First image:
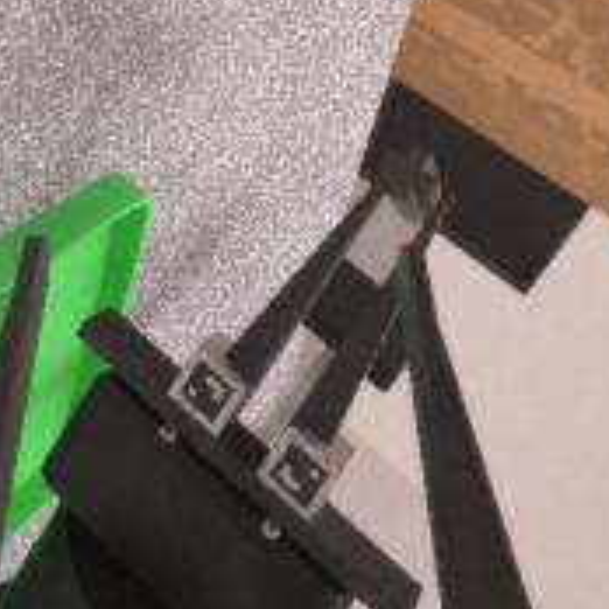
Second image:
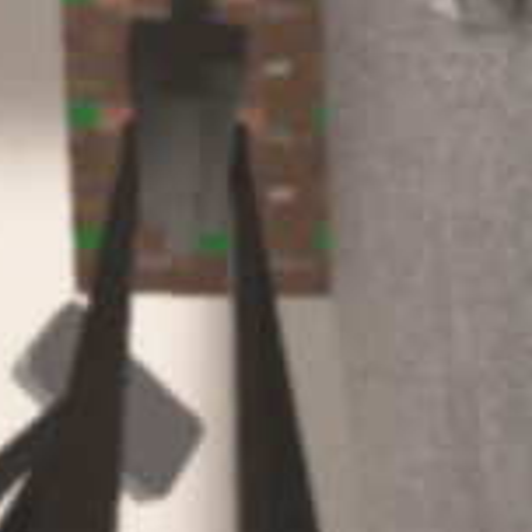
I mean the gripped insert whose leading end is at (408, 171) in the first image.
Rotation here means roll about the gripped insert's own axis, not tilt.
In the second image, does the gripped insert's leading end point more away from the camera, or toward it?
Away
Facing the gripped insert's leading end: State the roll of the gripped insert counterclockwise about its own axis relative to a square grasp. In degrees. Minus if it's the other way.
+4
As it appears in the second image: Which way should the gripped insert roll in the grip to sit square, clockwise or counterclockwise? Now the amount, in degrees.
Counterclockwise, 4°
